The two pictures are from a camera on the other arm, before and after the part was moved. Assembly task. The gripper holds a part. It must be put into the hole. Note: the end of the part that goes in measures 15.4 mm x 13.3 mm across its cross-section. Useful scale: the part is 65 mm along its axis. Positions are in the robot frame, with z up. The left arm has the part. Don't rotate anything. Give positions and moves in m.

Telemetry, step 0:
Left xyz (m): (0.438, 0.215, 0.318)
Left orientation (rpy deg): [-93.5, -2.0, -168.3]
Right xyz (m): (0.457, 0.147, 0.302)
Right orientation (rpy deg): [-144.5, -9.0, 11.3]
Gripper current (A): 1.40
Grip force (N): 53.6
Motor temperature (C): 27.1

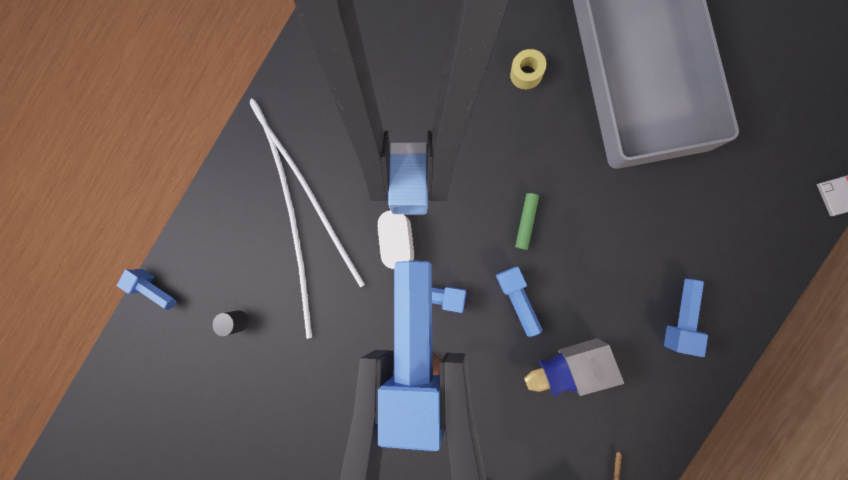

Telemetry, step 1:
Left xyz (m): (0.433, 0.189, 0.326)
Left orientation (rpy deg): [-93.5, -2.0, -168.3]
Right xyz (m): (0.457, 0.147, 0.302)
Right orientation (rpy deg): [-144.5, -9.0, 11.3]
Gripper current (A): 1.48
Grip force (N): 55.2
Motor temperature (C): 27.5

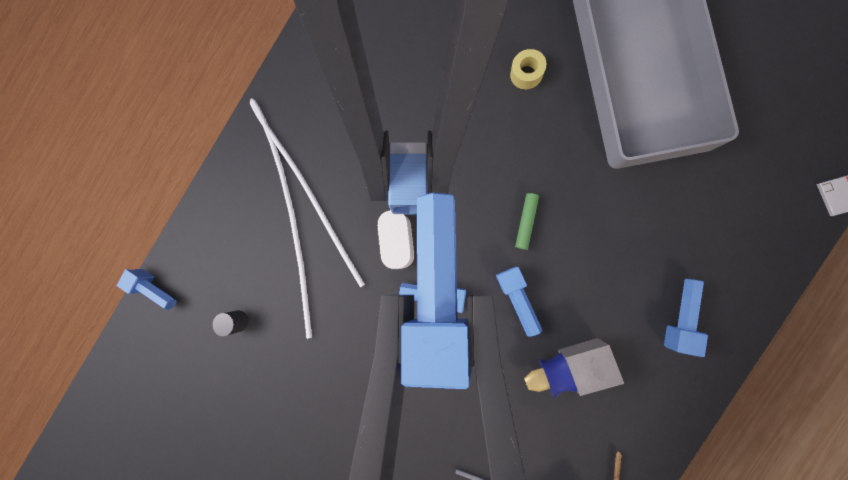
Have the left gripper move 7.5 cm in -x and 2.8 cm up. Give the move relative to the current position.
(-0.075, 0.000, 0.028)
